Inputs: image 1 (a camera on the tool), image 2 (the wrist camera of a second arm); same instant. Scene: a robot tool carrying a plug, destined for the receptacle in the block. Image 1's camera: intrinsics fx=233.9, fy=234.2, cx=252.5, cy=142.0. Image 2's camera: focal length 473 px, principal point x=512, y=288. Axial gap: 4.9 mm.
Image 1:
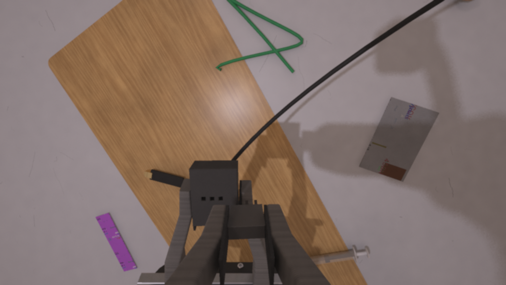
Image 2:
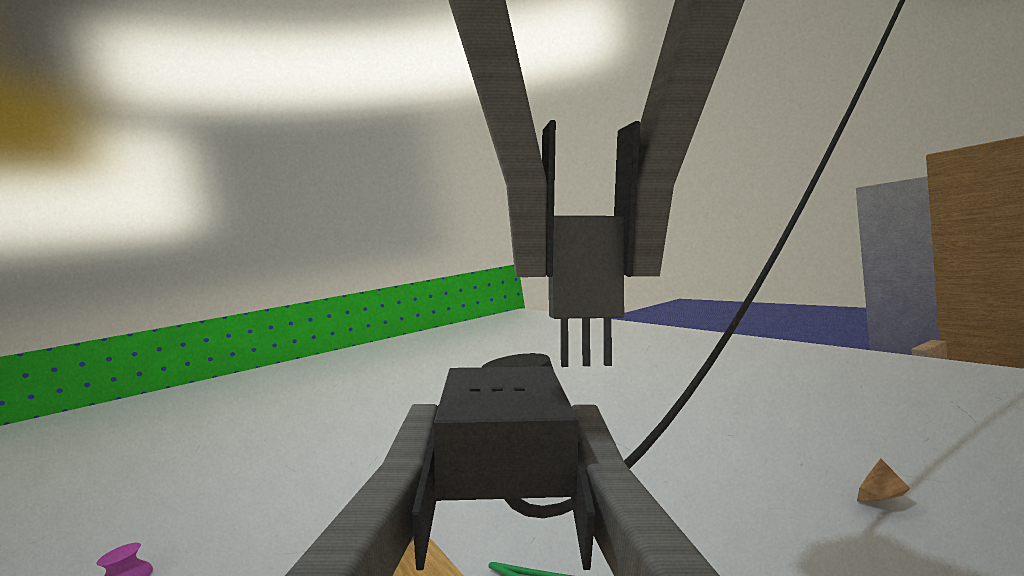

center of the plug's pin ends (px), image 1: x=246, y=201
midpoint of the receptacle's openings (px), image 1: x=212, y=198
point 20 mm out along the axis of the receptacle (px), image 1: x=206, y=217
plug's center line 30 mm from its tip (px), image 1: x=246, y=227
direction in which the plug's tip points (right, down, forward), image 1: [-0.02, -0.14, 0.99]
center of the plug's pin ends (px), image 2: x=586, y=366
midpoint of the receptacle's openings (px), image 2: x=497, y=389
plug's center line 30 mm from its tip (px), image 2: x=584, y=236
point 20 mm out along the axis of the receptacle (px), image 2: x=497, y=302
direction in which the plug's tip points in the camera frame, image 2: [0.01, 1.00, 0.01]
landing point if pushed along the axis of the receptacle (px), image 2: x=586, y=386
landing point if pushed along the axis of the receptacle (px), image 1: x=246, y=197
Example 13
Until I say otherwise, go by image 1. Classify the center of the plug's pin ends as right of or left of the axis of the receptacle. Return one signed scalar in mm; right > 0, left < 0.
20.2
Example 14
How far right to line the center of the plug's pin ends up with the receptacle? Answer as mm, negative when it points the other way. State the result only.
-20.2
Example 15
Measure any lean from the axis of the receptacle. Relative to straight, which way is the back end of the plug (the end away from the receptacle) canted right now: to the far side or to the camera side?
Camera side
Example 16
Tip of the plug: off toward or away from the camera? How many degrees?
Away, 6°
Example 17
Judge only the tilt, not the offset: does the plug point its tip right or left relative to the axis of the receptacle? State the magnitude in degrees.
right, 1°
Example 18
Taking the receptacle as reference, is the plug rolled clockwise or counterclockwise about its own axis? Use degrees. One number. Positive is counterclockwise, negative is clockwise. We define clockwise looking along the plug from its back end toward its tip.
2
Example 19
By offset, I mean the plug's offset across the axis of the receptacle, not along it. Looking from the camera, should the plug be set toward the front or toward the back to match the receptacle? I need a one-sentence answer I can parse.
It should be set toward the back.
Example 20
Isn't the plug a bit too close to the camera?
Yes
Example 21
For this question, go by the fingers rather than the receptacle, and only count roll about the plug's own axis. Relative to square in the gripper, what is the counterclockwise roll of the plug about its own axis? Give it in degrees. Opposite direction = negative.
2
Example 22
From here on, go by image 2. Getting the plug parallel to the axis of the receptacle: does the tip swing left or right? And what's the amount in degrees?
left, 1°
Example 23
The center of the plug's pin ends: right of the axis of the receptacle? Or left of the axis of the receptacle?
right
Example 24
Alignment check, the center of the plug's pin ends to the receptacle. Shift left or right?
left
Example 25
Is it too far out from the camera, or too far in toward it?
Too far out from the camera, 3.0 mm.
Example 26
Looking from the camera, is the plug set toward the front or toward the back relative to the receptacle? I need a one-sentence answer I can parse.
It is set toward the back.
